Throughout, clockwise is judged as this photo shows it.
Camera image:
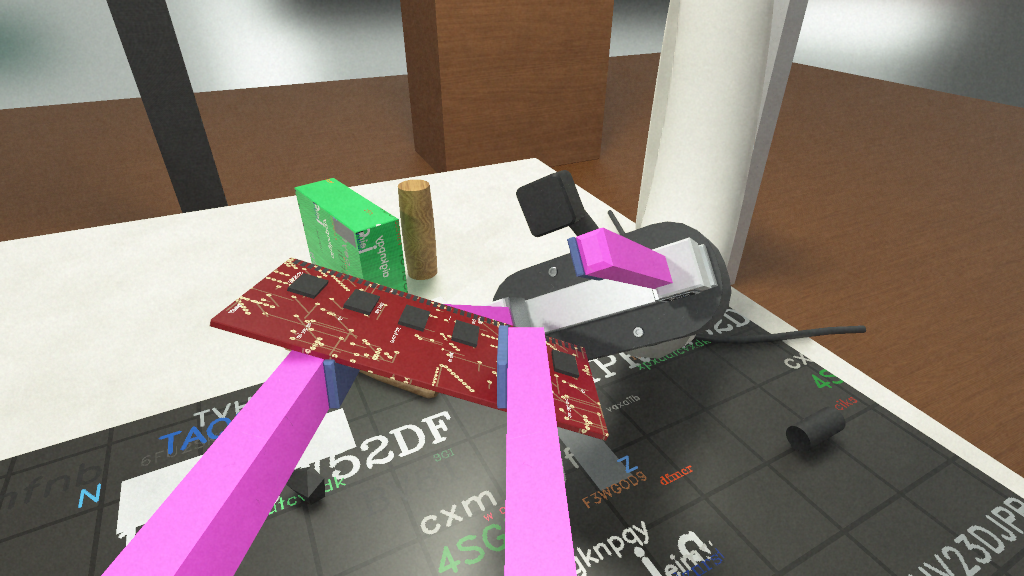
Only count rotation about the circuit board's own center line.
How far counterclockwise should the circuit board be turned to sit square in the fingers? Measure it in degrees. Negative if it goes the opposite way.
19

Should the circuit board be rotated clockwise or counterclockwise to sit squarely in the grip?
counterclockwise
